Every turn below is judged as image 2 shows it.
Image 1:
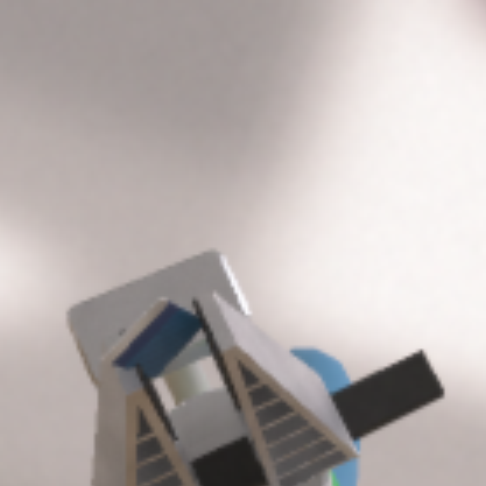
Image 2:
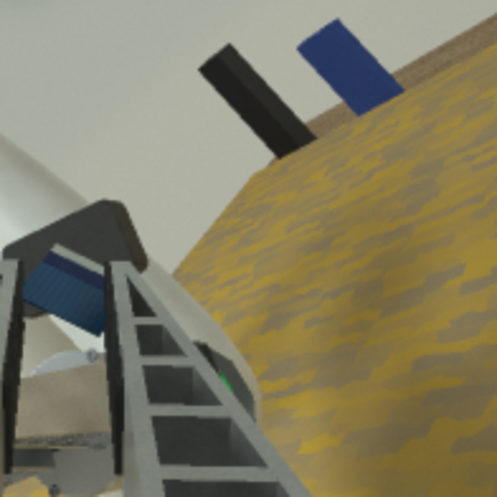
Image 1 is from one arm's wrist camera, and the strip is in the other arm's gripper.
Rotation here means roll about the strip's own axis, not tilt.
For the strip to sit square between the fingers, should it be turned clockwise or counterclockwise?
counterclockwise

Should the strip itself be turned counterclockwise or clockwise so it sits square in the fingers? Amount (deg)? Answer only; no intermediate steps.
counterclockwise, 20 deg
